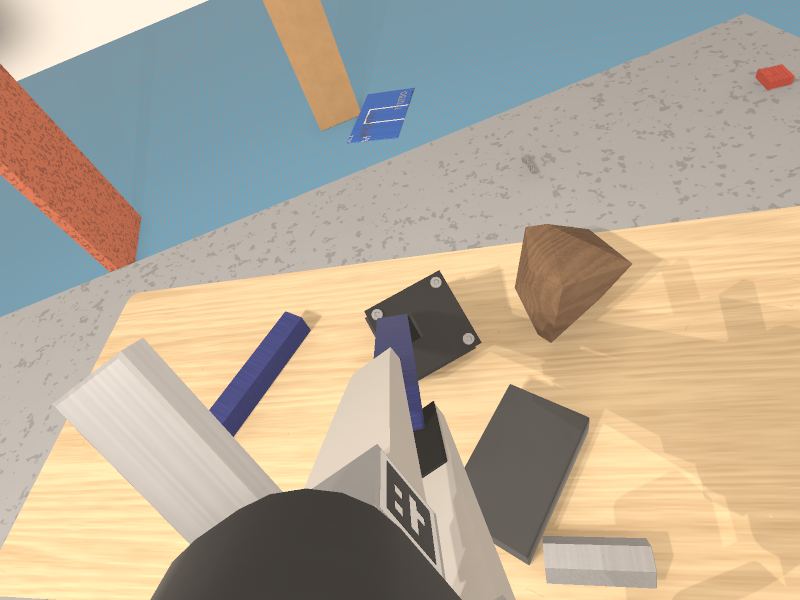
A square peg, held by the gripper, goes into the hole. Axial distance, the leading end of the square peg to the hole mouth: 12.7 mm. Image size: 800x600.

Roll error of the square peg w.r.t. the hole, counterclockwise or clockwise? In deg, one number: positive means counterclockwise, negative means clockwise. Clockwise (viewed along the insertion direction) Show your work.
Across its tip, its midline runs from (381, 332) to (407, 328)
Matched to the hole, that would run from (382, 336) to (406, 323)
So it's rolled about 20° clockwise
Answer: -20

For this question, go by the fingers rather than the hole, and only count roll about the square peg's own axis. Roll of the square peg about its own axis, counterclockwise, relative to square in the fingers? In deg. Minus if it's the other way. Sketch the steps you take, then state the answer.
Across its tip, its midline runs from (381, 332) to (407, 328)
Square in the fingers, that would run from (383, 337) to (405, 322)
So it's rolled about 28° clockwise
Answer: -28

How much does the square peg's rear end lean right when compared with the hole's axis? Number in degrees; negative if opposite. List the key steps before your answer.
Tip at (394, 330)
30 mm back along its center line: (395, 348)
If it were straight, that would be at (393, 323)
The difference has a component of 1.8 px right
At about 2.14 px/mm, that's 1.8 / 2.14 = 0.8 mm
Its rear end leans asin(0.8 / 30) = 2° that way, so its tip points left
Answer: 2

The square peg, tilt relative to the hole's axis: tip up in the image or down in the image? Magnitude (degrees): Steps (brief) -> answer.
Tip at (394, 330)
30 mm back along its center line: (395, 348)
If it were straight, that would be at (393, 323)
The difference has a component of 24.0 px down in the image
At about 2.13 px/mm, that's 24.0 / 2.13 = 11.3 mm
Its rear end leans asin(11.3 / 30) = 22° that way, so its tip points up in the image
Answer: Up, 22 degrees

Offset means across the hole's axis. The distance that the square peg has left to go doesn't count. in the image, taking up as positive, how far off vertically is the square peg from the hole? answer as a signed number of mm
-1.3 mm

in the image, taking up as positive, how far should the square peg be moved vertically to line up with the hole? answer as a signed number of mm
+1.3 mm

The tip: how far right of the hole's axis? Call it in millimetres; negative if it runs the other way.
-5.0

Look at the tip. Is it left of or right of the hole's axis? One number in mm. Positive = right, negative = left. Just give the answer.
-5.0
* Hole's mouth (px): (403, 330)
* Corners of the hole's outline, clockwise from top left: (383, 324), (409, 310), (423, 335), (398, 350)
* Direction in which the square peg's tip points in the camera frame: [-0.02, -0.22, 0.98]
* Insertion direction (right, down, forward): [0.00, 0.16, 0.99]
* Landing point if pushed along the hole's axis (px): (394, 332)
